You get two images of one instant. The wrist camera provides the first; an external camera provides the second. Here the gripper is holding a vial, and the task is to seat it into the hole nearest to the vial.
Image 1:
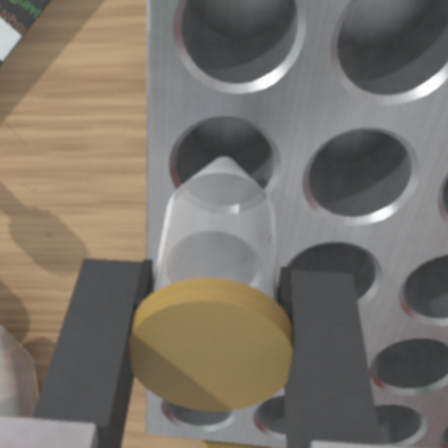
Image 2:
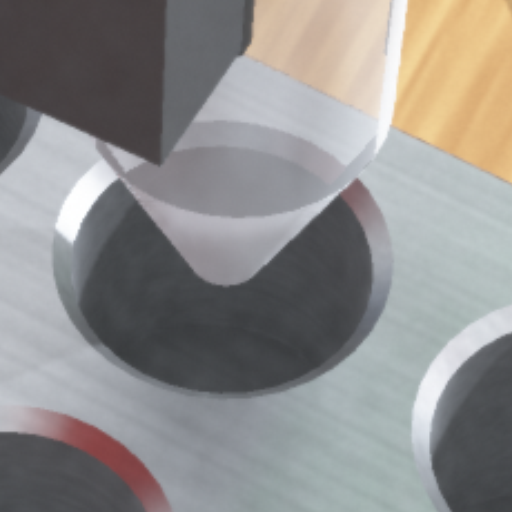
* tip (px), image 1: [224, 167]
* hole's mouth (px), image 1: [224, 168]
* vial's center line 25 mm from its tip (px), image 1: [220, 217]
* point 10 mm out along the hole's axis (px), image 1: [222, 186]
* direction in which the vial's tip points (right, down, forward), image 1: [0.10, -0.69, 0.72]
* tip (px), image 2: [225, 255]
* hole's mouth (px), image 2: [222, 255]
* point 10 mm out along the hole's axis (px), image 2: [226, 194]
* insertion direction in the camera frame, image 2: [-0.02, 0.59, 0.81]
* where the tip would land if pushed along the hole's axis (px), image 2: [225, 256]
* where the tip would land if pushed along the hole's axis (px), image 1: [224, 167]

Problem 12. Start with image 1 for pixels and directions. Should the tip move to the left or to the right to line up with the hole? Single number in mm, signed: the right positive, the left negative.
0.1

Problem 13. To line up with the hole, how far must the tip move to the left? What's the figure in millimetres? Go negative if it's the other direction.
-0.1

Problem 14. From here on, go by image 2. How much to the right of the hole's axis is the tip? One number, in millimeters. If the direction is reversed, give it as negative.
0.2
